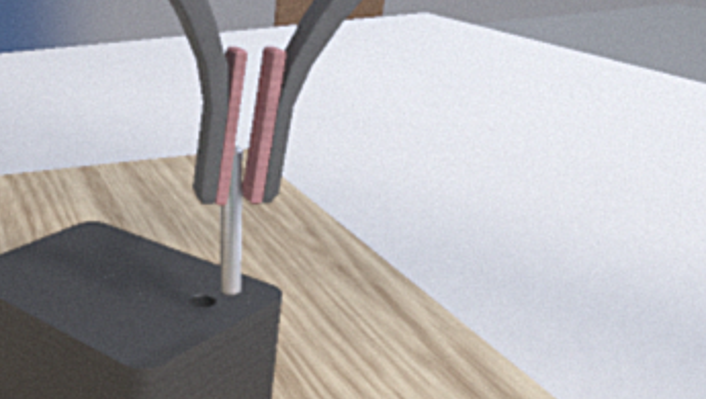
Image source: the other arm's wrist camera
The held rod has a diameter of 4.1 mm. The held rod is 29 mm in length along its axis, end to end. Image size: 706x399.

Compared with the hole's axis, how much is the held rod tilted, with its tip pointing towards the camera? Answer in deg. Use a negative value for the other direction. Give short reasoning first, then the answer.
If it were straight, the held rod would be seen about 63° from end-on
It's seen about 69° from end-on
Its rear end leans 69 - 63 = 6° further from the camera, so its tip points nearer to the camera
So: 6
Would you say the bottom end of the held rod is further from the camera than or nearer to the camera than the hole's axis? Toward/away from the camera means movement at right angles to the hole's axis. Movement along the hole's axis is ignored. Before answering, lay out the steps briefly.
Tip at (229, 292), hole at (202, 300)
Gap along the axis ≈ 6.6 mm
Pushed straight in, it lands at (228, 321)
Its miss has a component of 19.4 px nearer to the camera
Scale that way ≈ 2.26 px/mm
Offset = 19.4 / 2.26 = 8.6 mm
So: Nearer
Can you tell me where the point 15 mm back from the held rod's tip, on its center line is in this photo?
(231, 221)
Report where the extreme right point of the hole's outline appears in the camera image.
(216, 301)
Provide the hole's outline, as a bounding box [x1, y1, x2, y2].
[189, 294, 216, 306]
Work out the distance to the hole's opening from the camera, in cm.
17.5 cm
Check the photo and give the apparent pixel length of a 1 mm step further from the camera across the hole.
2.2
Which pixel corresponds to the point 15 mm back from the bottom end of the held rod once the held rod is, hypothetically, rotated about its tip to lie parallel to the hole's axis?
(234, 224)
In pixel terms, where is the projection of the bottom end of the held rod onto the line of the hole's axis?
(203, 273)
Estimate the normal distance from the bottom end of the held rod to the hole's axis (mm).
10.2
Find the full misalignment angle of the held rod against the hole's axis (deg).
7
